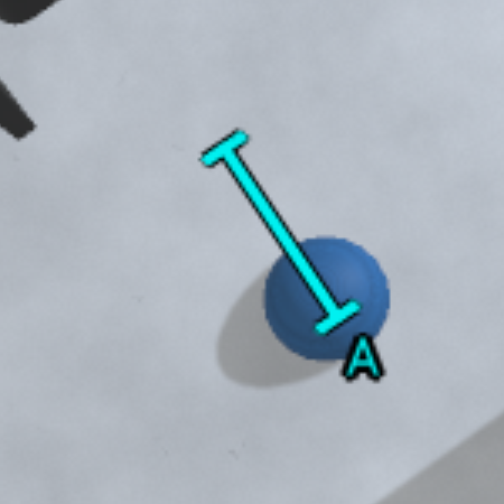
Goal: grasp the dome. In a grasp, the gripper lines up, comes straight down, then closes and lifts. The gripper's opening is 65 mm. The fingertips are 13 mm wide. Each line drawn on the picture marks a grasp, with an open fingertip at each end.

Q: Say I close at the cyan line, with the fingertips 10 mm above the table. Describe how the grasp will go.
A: A finger hits the dome on the way in.
